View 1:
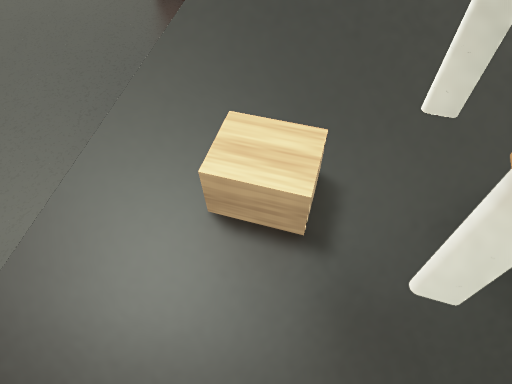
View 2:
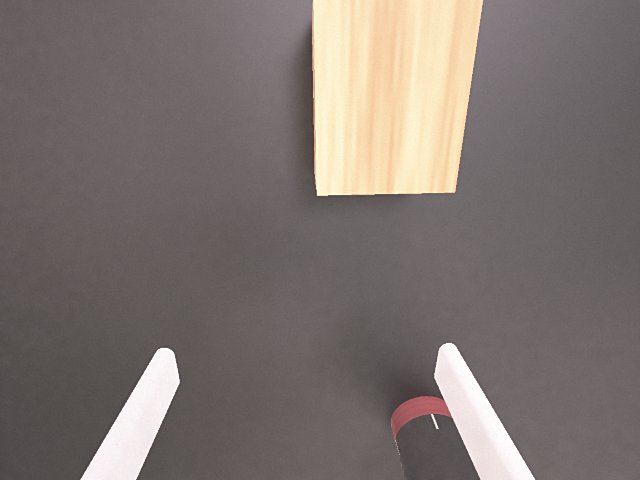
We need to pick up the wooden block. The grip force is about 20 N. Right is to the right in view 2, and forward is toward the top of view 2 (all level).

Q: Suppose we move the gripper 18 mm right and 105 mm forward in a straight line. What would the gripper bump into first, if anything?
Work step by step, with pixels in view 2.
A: Path of the gripper's tip: (308, 363) to (375, 39)
Height above the table: 82 mm to 82 mm
Nothing is in the way.
Answer: Nothing
